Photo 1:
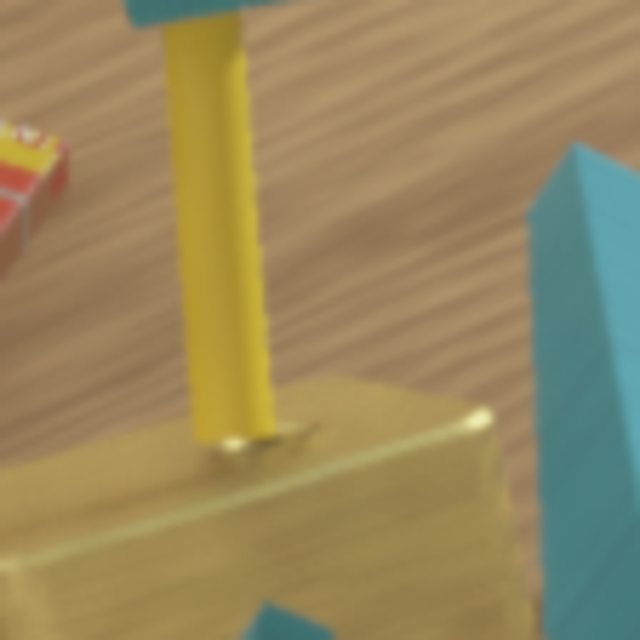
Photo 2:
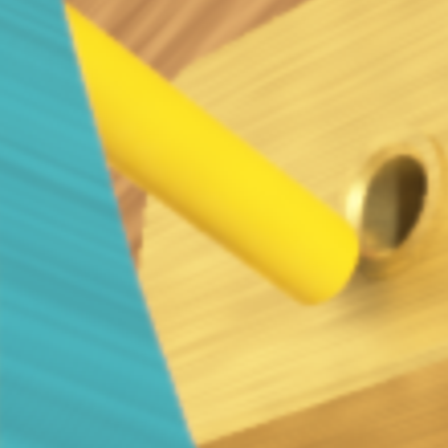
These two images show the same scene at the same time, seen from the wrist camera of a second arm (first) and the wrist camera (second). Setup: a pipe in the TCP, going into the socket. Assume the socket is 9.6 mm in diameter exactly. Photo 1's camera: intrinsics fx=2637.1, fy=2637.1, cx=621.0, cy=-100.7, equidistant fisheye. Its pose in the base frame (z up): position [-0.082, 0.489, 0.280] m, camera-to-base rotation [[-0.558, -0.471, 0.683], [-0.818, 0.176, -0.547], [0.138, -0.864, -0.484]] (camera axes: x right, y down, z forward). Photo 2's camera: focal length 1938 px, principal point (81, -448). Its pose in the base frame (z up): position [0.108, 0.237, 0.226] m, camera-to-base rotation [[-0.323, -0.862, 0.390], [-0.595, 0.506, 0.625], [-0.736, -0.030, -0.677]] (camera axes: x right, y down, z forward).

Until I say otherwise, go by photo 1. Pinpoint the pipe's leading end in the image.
(234, 437)
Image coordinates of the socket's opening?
(271, 435)
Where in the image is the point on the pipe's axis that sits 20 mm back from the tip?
(220, 263)
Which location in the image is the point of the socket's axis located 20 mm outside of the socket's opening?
(236, 270)
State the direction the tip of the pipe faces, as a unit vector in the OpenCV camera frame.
[0.08, 0.99, -0.11]
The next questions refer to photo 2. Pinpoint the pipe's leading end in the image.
(320, 260)
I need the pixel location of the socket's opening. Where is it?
(386, 199)
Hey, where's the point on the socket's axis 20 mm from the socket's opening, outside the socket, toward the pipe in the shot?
(228, 121)
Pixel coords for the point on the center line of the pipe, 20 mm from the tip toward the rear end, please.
(186, 159)
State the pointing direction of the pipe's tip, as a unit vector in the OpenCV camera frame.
[0.67, 0.62, 0.41]
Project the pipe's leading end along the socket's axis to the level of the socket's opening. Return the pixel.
(338, 268)
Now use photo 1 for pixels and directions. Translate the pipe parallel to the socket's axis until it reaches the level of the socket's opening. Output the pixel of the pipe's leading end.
(238, 456)
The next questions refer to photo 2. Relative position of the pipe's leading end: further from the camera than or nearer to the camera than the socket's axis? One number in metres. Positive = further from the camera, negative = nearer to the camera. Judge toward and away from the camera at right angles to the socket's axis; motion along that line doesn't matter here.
0.0029
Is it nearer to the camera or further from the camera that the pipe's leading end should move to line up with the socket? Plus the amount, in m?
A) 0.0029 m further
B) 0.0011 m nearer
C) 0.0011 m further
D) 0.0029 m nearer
D
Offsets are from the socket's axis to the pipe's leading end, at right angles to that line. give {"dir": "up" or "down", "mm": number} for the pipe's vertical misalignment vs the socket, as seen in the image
{"dir": "down", "mm": 7.9}
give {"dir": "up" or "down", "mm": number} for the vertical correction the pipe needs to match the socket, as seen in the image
{"dir": "up", "mm": 7.9}
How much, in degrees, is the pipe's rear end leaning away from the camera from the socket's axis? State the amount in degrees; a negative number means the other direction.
-5.8
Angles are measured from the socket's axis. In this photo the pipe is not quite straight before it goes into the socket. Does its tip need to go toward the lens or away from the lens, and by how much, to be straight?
Toward the lens, 5.8°
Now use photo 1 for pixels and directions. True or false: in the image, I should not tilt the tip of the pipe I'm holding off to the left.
True
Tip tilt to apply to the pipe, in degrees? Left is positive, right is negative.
-7.1°
